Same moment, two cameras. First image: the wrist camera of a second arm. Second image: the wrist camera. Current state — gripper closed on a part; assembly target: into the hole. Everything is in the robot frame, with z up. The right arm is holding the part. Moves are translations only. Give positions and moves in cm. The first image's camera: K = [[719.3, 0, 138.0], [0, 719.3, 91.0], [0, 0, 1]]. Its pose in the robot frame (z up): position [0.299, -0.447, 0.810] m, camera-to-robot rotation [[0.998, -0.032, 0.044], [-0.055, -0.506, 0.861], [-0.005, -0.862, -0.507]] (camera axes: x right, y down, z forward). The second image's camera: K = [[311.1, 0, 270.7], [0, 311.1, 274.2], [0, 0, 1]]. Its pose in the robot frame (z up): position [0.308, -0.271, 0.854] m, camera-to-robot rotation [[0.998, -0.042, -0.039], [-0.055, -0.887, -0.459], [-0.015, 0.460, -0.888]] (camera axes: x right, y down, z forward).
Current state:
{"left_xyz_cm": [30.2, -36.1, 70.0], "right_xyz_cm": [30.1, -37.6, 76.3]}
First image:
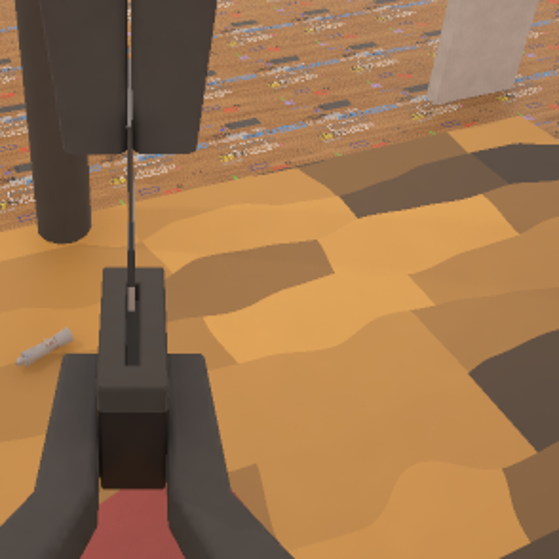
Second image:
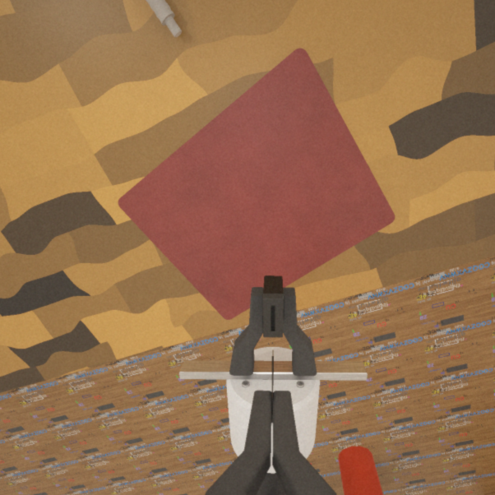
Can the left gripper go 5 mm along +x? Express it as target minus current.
[0.5, 0.0, 0.0]

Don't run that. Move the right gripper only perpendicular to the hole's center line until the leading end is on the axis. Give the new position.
[30.2, -36.6, 76.3]
